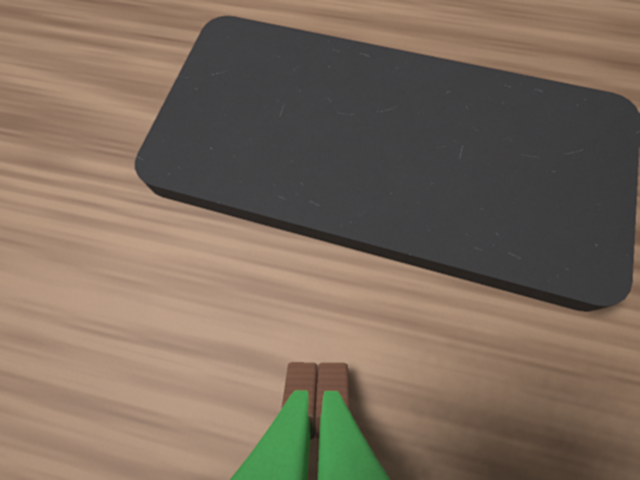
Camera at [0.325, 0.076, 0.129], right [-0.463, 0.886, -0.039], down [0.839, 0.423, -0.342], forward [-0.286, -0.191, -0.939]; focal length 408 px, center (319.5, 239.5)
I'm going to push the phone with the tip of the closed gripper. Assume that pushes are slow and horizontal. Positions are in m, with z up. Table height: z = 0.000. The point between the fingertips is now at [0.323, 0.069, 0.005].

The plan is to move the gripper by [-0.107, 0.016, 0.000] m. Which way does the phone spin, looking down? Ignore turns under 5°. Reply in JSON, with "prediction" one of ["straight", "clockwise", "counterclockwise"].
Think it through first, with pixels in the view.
The push goes from [318, 373] to [495, 115].
In the view, it goes mostly up.
The center of mass is at [384, 145].
The push's line passes right of the center of mass.
Pushing up, right of the center of mass, turns it counterclockwise.
Answer: {"prediction": "counterclockwise"}
